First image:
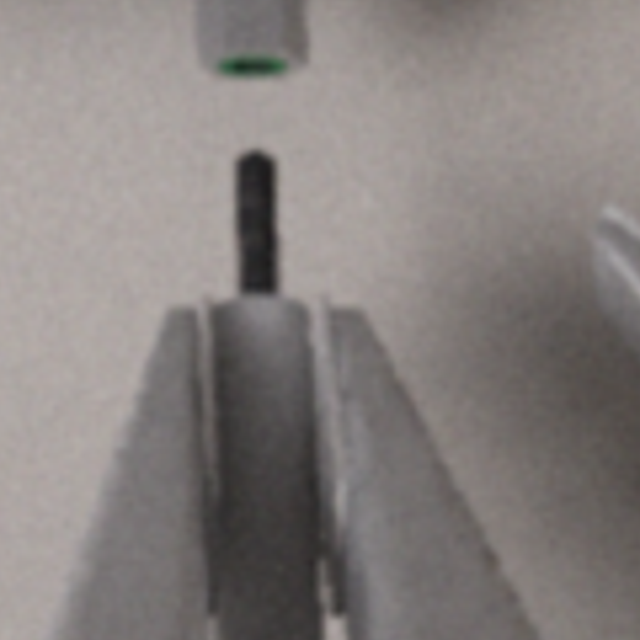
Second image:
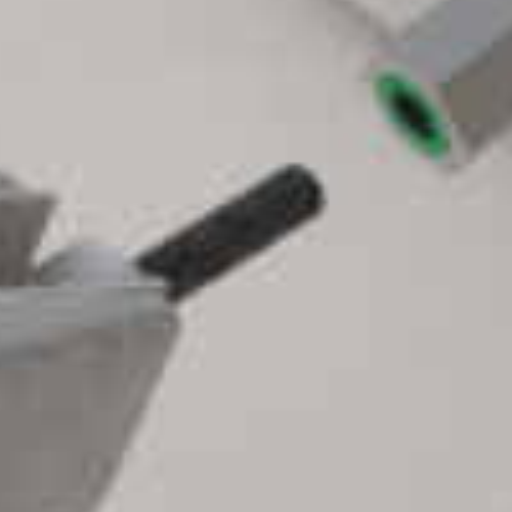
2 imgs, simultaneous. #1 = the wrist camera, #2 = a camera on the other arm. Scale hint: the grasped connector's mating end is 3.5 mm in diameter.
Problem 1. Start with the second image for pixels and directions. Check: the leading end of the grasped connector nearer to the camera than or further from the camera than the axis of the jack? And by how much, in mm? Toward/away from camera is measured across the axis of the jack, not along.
0.7 mm nearer
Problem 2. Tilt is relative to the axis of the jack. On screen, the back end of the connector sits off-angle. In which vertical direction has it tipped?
Up
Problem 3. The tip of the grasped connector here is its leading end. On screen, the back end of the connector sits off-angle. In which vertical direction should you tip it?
Down
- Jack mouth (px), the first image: (252, 66)
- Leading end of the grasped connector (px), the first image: (255, 156)
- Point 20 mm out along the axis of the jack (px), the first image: (256, 298)
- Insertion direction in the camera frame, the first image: [0.00, -0.95, 0.33]
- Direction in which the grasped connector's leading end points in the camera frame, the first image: [0.00, -0.87, 0.49]
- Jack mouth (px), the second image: (413, 114)
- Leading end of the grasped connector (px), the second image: (310, 185)
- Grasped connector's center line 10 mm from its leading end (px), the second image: (176, 268)
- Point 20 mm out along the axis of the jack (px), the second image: (156, 316)
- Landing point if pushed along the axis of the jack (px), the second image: (412, 105)
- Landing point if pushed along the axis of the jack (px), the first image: (253, 63)
